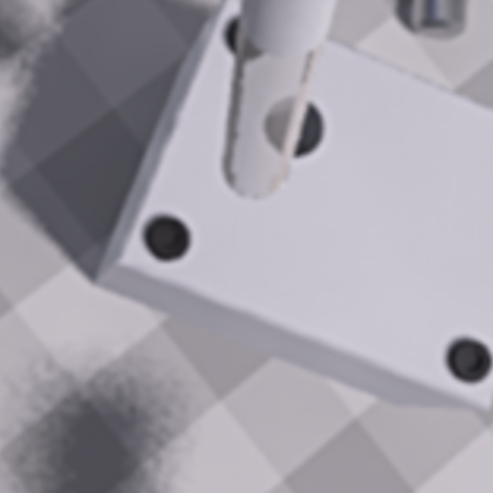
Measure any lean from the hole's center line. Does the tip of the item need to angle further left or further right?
Further left
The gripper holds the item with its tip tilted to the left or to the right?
The tip is tilted to the right.
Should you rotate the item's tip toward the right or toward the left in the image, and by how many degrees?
Toward the left, 6°
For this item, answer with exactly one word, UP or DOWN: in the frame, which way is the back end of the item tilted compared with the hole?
UP
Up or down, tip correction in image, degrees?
Up 10°
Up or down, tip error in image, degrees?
Down 10°
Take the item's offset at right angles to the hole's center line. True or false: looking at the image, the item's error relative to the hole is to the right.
False
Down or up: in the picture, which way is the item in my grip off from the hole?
down
